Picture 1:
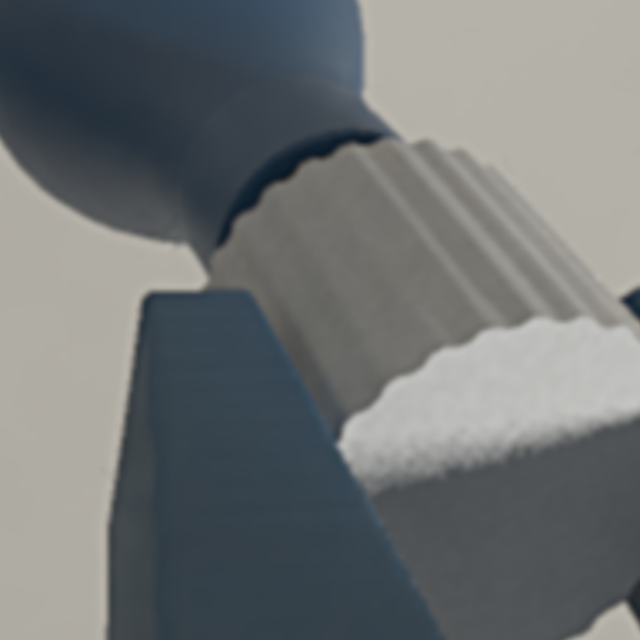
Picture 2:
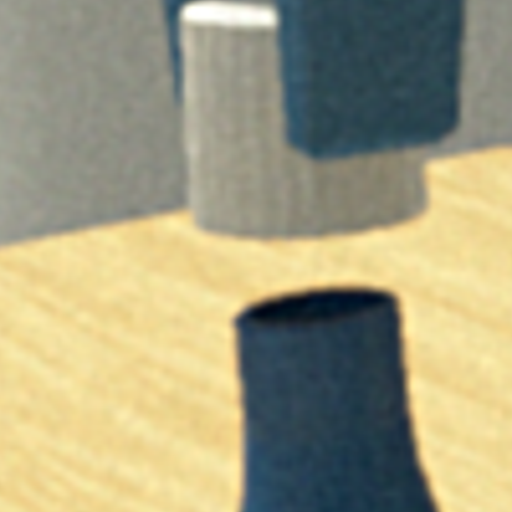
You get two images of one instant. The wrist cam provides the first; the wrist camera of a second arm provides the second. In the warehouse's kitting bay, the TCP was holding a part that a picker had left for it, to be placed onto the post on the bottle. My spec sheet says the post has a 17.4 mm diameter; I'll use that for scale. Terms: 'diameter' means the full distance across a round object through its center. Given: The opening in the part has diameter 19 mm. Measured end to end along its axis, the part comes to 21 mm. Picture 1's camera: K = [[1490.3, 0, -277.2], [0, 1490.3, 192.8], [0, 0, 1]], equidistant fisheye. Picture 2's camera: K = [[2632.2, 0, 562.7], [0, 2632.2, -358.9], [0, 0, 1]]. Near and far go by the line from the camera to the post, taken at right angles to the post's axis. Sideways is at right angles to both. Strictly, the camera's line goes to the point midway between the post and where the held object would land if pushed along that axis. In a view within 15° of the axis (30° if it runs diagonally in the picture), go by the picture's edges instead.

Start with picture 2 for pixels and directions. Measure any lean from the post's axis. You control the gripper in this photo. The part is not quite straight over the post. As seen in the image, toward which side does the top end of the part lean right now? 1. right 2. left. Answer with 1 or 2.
1
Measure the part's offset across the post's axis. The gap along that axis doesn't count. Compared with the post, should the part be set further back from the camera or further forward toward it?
Further back
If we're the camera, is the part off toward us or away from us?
toward us
